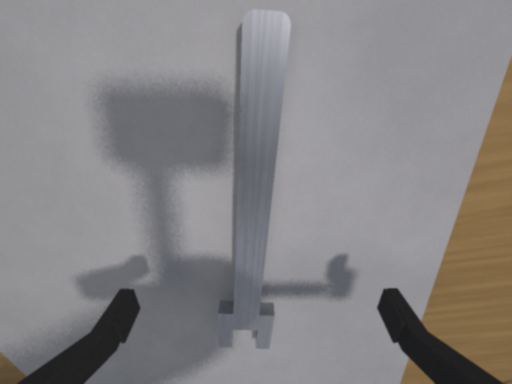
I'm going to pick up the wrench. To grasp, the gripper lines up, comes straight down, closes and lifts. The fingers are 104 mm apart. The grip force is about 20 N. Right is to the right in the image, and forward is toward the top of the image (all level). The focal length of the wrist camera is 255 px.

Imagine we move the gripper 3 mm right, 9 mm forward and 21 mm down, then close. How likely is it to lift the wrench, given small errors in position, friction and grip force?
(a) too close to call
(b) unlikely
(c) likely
b
